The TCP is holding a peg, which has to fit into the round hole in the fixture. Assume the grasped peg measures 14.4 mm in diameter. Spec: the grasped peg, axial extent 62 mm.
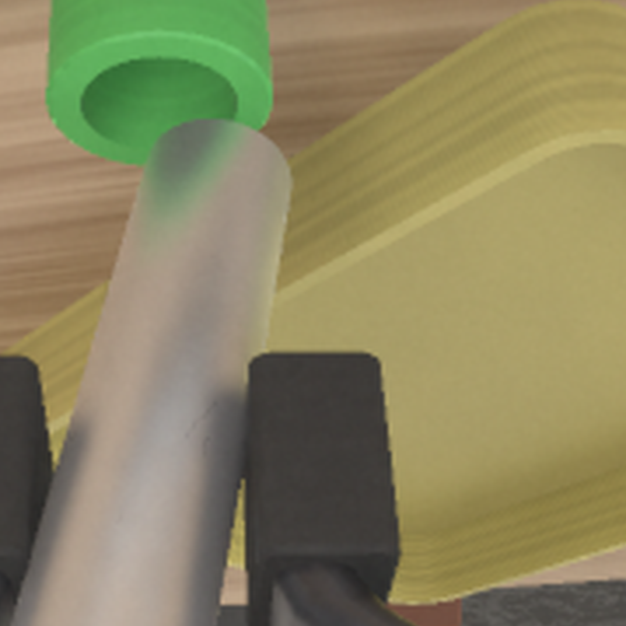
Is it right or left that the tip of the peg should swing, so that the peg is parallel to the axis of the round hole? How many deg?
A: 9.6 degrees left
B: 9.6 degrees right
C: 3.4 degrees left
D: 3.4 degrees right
A

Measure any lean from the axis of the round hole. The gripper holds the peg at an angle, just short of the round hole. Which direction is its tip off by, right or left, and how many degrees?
Right, 9.6 degrees

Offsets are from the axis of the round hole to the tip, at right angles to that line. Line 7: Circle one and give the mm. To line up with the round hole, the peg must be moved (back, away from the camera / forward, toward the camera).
Forward, toward the camera, 6.4 mm

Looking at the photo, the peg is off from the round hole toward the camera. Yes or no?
No

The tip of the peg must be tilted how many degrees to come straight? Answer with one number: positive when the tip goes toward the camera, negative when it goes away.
+18.2°

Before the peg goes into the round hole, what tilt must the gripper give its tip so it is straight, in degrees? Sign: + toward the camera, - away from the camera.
+18.2°

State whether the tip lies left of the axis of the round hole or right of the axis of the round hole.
Right

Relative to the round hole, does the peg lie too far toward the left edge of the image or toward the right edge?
It lies too far toward the right edge.
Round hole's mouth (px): (159, 105)
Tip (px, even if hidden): (221, 166)
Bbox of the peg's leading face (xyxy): [168, 123, 273, 206]
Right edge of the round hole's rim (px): (238, 104)
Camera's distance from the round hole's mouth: 12.9 cm
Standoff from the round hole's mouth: 2.8 mm
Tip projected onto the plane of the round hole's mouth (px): (220, 143)
